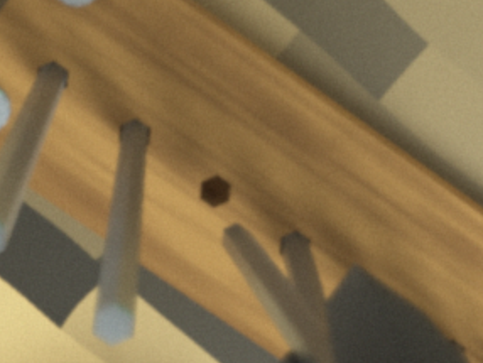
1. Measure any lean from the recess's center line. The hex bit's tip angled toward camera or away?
away
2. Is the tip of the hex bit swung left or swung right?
It's swung left.
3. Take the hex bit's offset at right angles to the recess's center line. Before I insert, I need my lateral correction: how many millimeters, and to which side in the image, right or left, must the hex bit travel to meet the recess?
2 mm, left
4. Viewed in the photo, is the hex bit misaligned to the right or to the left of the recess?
Right
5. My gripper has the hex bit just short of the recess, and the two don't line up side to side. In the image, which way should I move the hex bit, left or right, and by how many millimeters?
Left, 2 mm
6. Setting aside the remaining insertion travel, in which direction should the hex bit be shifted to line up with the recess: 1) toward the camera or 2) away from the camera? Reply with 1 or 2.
1
